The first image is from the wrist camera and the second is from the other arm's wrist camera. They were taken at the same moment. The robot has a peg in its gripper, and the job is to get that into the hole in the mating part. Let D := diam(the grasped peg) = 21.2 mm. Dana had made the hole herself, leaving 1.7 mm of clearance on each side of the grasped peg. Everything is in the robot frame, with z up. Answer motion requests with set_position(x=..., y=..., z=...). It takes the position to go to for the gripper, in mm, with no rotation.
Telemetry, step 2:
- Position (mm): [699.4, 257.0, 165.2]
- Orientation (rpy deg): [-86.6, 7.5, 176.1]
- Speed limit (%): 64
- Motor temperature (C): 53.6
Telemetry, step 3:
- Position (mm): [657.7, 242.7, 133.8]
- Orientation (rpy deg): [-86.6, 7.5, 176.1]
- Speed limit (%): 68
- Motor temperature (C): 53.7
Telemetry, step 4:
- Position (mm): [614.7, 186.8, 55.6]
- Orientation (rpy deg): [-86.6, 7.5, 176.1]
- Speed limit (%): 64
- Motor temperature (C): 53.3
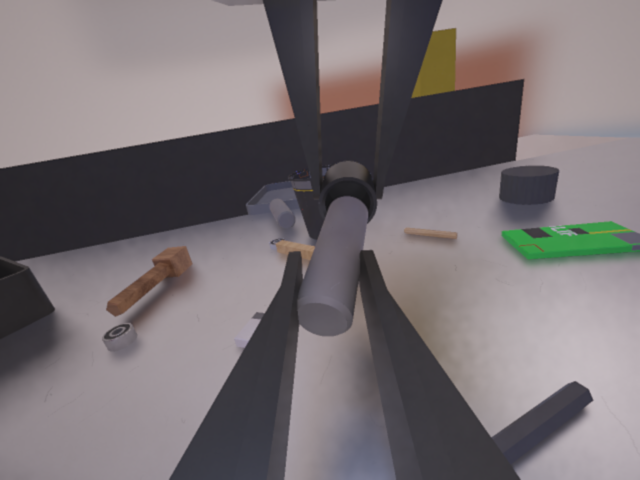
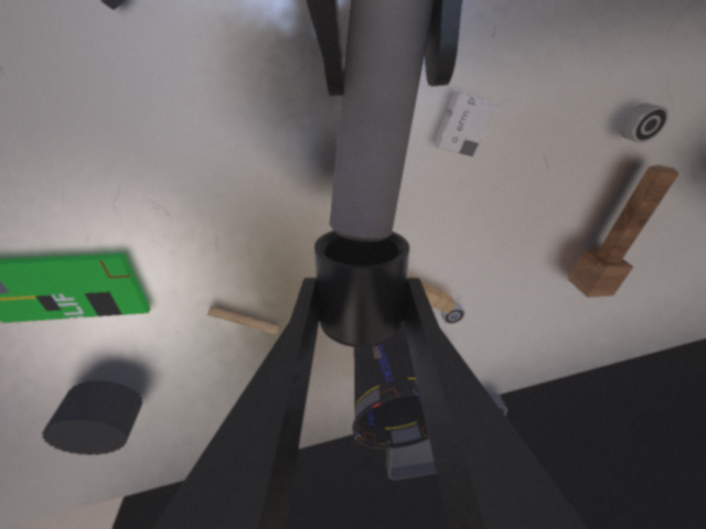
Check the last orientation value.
[-86.6, 7.5, 176.1]
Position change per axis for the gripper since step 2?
[-84.7, -70.2, -109.6]
